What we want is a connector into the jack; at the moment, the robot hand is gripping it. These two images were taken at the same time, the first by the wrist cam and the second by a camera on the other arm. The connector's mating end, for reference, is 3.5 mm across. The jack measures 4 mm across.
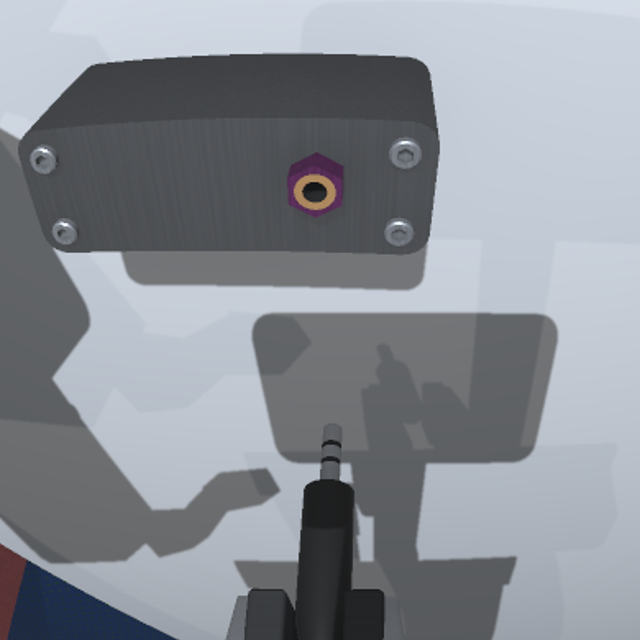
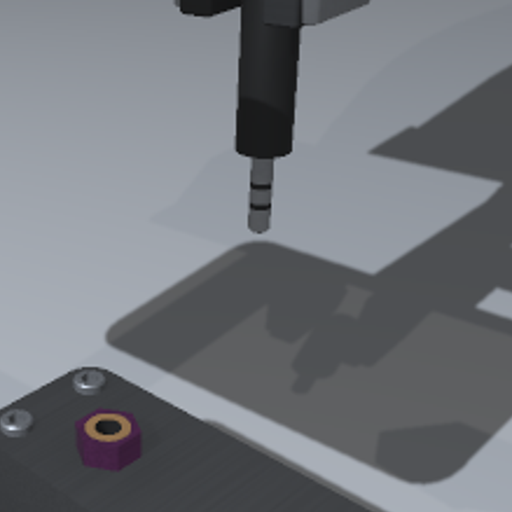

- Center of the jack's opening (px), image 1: (314, 192)
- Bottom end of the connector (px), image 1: (332, 427)
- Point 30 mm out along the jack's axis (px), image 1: (294, 320)
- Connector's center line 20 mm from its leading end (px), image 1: (327, 523)
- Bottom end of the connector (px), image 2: (258, 230)
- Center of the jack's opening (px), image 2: (108, 427)
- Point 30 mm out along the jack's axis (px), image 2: (104, 242)
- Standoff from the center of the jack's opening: 17 mm
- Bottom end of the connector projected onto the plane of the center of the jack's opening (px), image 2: (253, 322)
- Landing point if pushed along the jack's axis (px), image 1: (337, 358)

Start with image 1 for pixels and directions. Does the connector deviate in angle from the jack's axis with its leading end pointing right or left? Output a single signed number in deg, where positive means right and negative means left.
0

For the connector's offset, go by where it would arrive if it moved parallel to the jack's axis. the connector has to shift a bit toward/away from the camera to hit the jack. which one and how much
toward, 38 mm

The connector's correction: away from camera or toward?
Toward the camera.

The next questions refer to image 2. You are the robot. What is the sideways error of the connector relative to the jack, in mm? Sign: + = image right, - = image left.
+22 mm

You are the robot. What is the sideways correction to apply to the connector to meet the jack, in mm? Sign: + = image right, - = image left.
-22 mm
